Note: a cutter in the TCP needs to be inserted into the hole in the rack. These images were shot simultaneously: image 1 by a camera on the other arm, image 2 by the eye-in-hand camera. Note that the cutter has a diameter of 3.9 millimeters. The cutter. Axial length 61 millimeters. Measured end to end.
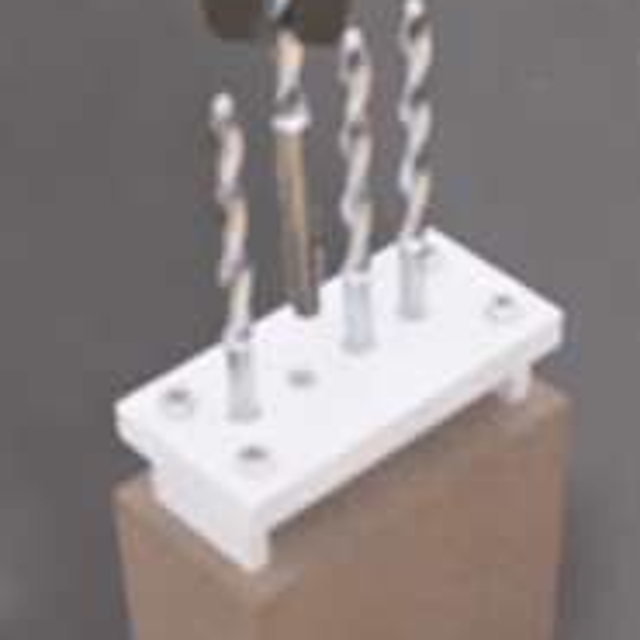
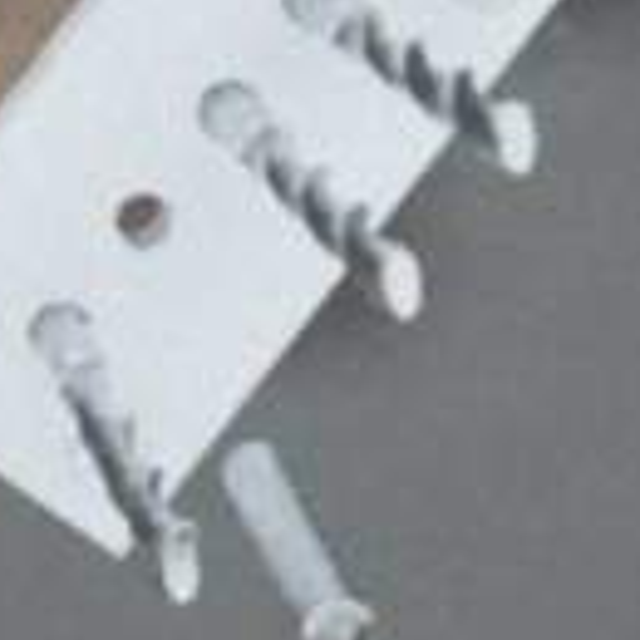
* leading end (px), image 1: (307,312)
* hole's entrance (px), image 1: (302,377)
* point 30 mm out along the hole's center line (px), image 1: (293,185)
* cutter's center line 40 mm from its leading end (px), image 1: (281,13)
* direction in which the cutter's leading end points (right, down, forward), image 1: [0.03, 0.69, 0.72]
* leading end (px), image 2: (252,469)
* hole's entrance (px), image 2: (144,222)
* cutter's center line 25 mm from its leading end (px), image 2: (331,618)
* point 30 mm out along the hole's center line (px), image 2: (231,343)
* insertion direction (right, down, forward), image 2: [-0.07, -0.19, 0.98]
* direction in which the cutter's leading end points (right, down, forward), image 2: [-0.03, -0.19, 0.98]
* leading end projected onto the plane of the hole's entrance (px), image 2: (192,375)
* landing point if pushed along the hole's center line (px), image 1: (313,439)

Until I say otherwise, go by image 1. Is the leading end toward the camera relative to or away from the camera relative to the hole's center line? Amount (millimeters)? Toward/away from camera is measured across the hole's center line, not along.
toward, 12.0 mm

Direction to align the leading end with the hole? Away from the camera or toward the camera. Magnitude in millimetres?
away, 12.0 mm

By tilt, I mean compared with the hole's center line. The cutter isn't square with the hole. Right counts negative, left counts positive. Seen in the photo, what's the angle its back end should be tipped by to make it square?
-2.1°

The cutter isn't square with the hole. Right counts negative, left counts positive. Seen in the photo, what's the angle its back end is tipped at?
2.1°

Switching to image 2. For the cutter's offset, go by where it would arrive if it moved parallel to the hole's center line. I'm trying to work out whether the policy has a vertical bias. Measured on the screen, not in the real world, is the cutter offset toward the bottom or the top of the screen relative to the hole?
Bottom

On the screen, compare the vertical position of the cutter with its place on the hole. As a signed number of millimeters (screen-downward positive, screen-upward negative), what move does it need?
-11.5 mm
